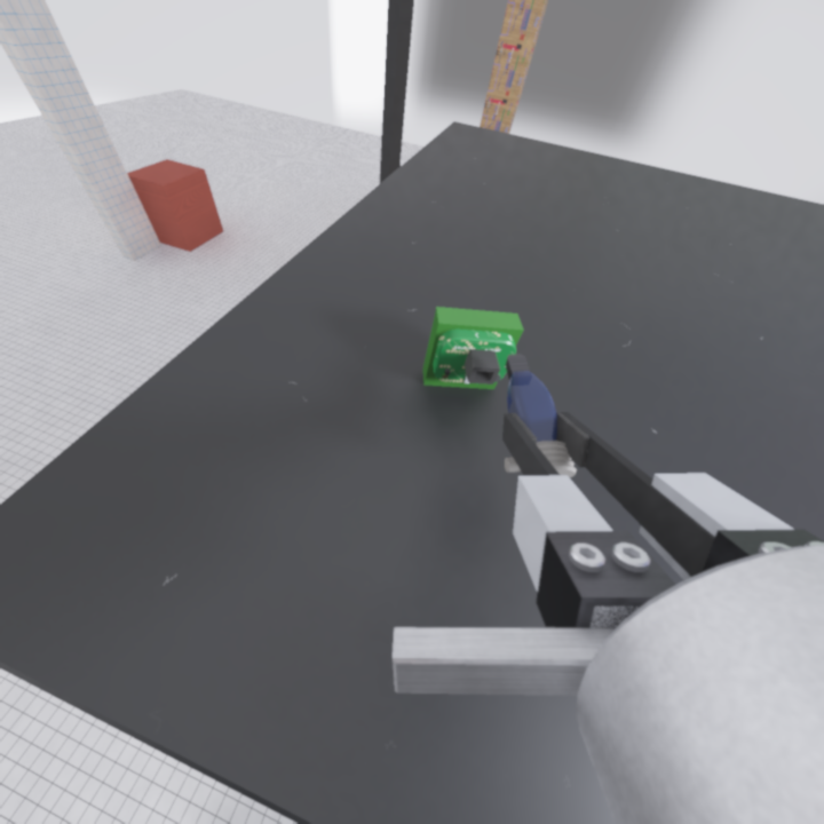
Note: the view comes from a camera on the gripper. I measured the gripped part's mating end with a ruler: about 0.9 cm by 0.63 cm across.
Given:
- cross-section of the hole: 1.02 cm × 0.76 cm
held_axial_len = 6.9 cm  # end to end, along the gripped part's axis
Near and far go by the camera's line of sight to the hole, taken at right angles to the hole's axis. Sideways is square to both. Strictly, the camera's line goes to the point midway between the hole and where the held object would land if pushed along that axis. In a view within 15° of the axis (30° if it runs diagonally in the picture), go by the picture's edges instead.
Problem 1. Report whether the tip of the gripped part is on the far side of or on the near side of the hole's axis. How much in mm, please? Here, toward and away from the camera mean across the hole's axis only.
near side, 13.0 mm
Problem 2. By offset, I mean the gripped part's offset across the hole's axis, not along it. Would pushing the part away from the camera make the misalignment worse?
No
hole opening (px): [483, 376]
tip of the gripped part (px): [513, 357]
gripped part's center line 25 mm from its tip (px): [525, 393]
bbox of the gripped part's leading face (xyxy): [507, 354, 520, 360]
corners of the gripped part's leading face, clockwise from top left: [508, 354], [520, 354], [518, 359], [507, 360]
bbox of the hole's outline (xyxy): [473, 370, 494, 381]
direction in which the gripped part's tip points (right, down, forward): [-0.02, -0.80, 0.61]
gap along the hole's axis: 4.6 mm
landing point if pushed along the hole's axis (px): [511, 351]
